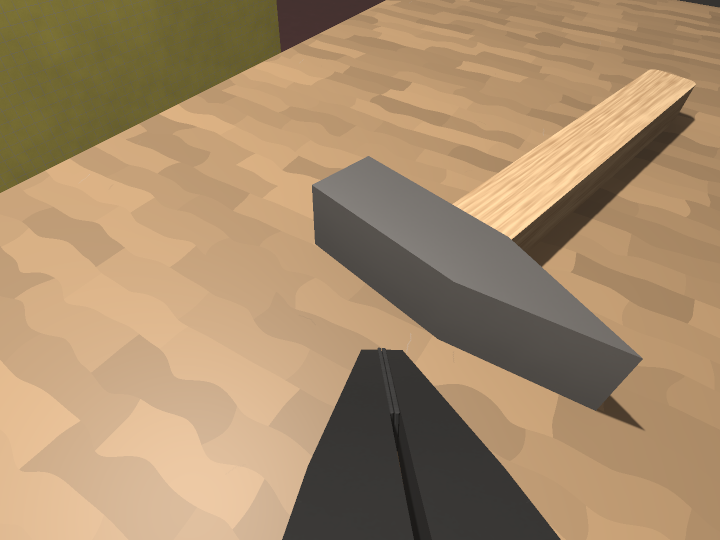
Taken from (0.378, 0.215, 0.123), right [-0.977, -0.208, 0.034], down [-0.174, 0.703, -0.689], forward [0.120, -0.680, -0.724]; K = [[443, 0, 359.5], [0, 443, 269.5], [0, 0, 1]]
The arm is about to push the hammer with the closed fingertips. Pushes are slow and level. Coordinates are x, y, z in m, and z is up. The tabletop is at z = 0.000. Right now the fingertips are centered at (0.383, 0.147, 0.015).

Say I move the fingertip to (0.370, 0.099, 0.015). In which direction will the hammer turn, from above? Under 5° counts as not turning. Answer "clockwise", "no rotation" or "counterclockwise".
no rotation

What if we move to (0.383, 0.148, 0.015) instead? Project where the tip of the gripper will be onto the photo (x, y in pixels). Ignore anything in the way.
(380, 365)

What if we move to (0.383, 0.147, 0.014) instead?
(380, 364)

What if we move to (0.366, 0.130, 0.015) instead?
(445, 325)

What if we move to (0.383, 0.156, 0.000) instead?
(372, 414)
